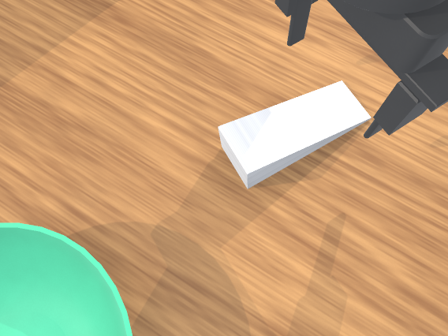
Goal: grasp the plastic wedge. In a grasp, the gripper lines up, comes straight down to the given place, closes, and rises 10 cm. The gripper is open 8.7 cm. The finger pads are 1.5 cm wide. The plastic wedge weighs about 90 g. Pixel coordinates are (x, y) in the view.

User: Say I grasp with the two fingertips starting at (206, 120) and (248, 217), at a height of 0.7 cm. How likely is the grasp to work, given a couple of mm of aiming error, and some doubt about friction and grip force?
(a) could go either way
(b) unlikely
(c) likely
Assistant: a
